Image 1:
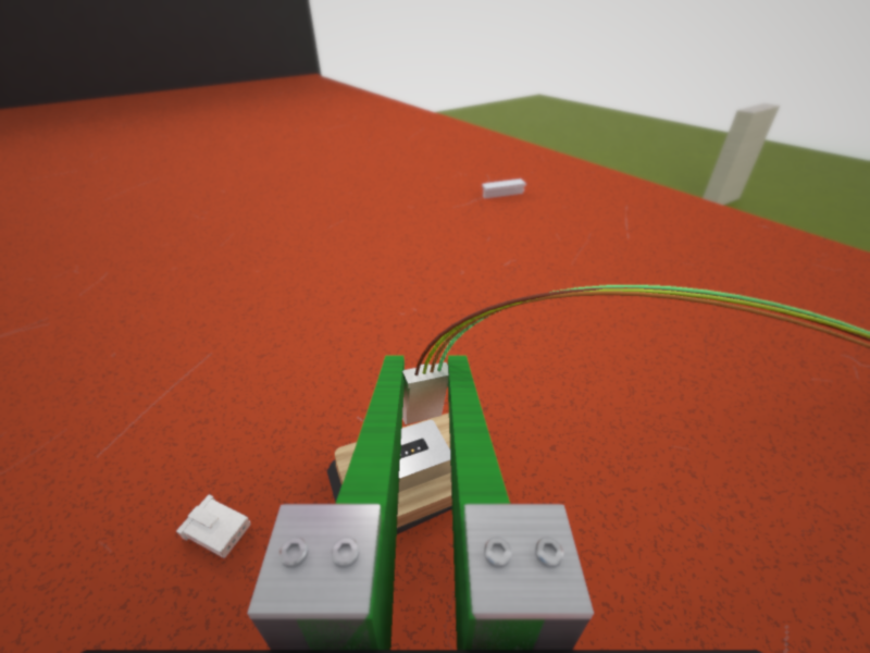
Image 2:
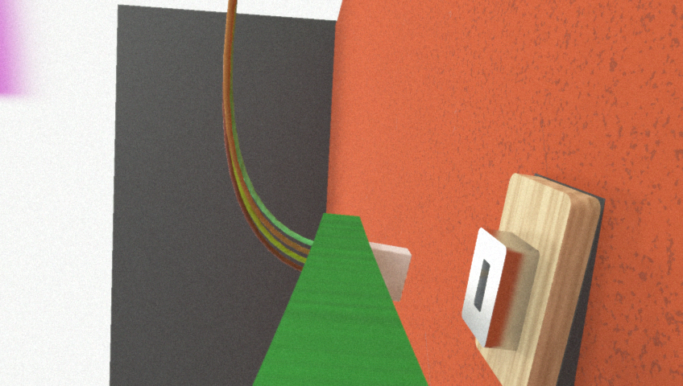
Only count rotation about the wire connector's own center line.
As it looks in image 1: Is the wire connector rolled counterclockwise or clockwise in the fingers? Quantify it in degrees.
Counterclockwise, 22 deg

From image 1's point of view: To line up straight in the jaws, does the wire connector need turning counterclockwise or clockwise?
Clockwise

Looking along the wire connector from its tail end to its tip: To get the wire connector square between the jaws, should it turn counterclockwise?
No

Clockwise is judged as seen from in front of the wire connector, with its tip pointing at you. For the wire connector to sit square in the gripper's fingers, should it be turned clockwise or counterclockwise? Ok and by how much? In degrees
Counterclockwise, 22 deg
